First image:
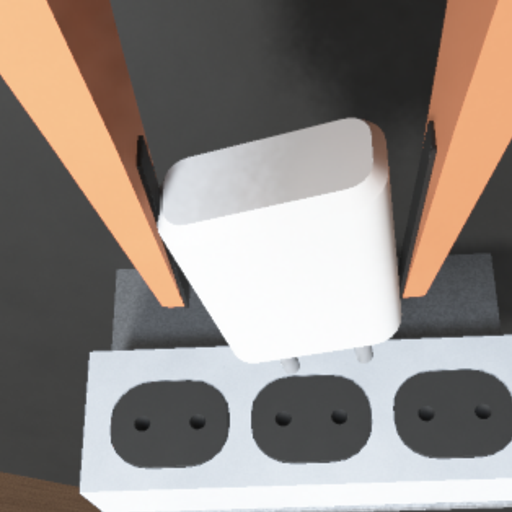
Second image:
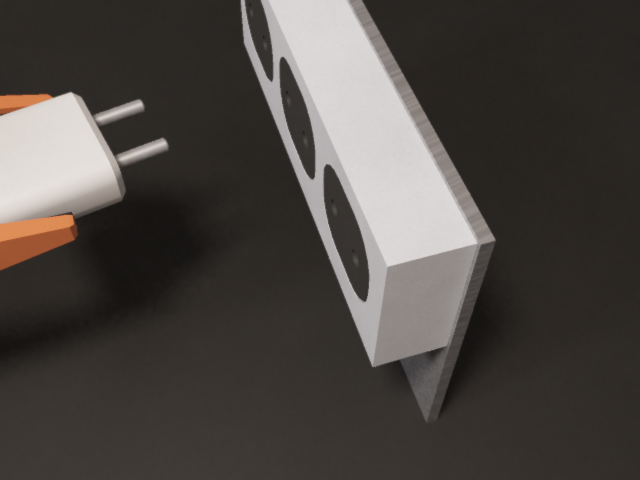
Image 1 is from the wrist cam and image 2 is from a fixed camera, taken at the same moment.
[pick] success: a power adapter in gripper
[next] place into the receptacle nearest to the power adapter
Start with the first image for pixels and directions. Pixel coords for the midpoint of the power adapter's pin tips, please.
(328, 362)
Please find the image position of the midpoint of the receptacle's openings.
(311, 417)
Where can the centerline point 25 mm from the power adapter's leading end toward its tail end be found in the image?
(307, 302)
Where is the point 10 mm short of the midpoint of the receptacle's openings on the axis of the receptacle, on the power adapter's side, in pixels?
(311, 403)
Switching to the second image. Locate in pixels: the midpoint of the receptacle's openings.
(296, 118)
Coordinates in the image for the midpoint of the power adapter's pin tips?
(154, 124)
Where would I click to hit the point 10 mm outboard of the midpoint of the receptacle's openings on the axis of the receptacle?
(266, 125)
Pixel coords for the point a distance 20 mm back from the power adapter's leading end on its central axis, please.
(92, 146)
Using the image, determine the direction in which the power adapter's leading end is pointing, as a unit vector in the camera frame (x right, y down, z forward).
[0.87, -0.38, 0.31]
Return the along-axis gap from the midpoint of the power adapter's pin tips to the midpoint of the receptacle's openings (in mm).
44.3
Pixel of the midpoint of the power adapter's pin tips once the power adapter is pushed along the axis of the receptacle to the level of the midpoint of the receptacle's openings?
(292, 95)
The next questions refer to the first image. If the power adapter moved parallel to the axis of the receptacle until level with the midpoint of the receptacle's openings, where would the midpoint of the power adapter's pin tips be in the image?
(324, 434)
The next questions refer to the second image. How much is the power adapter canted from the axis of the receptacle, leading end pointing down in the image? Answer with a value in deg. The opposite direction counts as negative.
-8
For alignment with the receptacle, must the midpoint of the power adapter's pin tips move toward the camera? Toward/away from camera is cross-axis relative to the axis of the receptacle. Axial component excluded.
no
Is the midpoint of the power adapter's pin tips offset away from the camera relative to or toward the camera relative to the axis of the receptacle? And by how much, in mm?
1.5 mm toward
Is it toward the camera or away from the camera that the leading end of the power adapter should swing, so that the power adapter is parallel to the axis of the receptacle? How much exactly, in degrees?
9° toward
